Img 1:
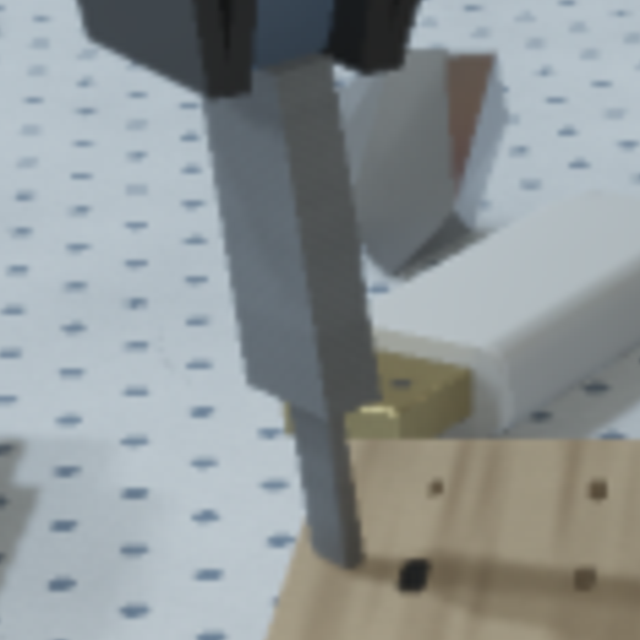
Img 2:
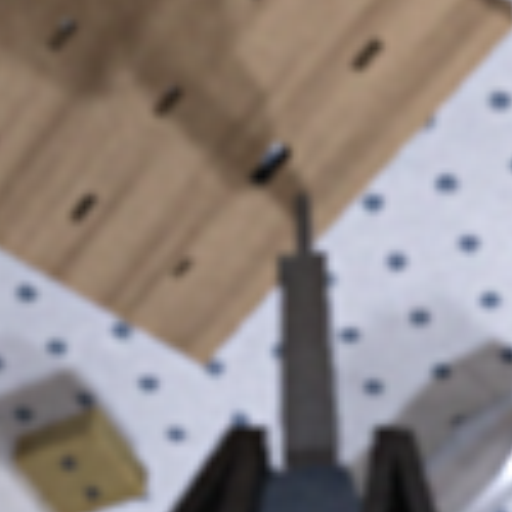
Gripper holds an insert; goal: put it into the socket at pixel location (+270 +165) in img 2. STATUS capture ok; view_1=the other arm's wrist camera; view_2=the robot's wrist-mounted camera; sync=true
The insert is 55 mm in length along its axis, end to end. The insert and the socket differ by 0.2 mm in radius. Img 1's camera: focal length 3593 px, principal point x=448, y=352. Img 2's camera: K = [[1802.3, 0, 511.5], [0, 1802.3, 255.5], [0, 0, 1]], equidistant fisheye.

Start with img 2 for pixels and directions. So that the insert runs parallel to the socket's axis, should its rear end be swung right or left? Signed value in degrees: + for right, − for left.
-5

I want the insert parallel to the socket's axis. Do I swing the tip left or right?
Right

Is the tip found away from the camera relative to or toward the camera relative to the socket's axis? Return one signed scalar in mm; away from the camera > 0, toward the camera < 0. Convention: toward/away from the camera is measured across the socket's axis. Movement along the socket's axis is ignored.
5

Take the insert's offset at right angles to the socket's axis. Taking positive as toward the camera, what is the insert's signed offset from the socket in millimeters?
-5 mm

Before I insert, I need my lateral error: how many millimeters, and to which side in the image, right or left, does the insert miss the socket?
4 mm, right

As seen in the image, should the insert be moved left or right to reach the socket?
Left

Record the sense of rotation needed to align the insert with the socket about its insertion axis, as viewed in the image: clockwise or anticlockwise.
clockwise

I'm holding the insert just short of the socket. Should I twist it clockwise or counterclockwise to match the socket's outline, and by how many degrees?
Clockwise, 40 degrees.

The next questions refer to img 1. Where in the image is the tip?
x=339, y=559

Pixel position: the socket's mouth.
x=413, y=576

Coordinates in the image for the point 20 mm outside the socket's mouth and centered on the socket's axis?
x=402, y=313

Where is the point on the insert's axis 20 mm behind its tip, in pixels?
x=299, y=299

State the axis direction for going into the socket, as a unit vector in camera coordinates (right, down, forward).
[0.03, 0.93, 0.36]

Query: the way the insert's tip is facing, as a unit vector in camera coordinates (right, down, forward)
[0.13, 0.93, 0.34]

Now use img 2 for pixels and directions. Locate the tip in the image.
x=304, y=209

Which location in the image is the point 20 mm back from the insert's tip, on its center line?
x=308, y=347

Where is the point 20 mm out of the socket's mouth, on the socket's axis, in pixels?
x=254, y=291

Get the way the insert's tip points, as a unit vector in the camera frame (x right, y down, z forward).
[-0.11, -0.64, 0.76]

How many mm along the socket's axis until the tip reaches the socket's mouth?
0 mm

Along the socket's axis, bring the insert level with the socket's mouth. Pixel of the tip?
x=304, y=207

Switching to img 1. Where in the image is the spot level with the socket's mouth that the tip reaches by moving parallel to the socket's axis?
x=339, y=563
